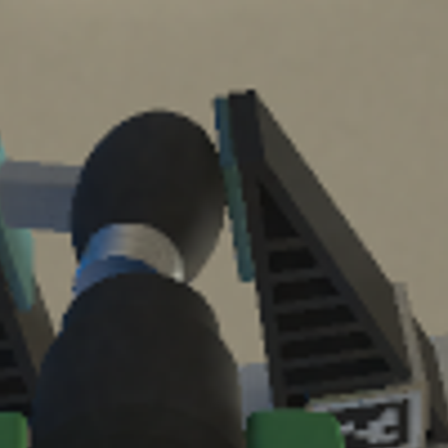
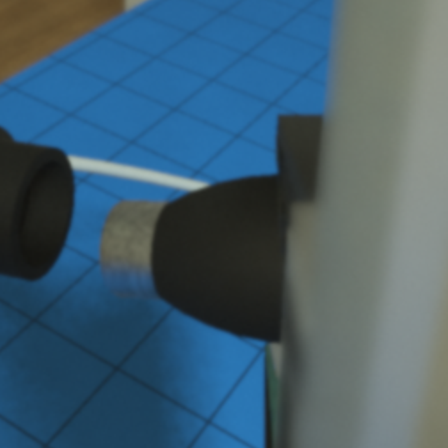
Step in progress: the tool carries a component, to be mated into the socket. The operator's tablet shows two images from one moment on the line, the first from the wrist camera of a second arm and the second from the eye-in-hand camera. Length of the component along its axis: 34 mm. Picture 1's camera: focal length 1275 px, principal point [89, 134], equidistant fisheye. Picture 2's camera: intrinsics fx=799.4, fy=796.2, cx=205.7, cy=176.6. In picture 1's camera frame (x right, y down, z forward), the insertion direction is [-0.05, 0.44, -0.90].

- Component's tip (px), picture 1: [123, 297]
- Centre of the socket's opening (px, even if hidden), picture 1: [139, 339]
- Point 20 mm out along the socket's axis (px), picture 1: [142, 237]
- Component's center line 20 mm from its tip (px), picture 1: [150, 202]
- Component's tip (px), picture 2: [119, 247]
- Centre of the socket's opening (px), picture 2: [45, 214]
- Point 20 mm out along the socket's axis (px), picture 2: [209, 244]
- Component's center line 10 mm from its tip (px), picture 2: [202, 253]
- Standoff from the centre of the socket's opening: 10 mm
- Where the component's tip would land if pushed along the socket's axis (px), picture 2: [43, 233]
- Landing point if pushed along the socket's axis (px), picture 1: [120, 350]
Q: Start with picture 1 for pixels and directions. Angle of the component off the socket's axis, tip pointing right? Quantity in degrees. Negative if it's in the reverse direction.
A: -7.9
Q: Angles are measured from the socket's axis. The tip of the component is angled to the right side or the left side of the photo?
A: It is angled to the left side.
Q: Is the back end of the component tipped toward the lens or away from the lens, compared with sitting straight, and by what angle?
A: Toward the lens, 1.8°
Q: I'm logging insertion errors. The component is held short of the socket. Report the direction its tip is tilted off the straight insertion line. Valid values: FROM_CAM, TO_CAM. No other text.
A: FROM_CAM
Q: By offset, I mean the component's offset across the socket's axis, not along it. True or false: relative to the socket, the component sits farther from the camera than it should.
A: True
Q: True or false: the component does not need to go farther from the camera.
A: True
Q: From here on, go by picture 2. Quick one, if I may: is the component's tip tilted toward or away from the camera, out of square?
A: Away
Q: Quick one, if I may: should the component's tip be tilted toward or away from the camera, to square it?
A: Toward
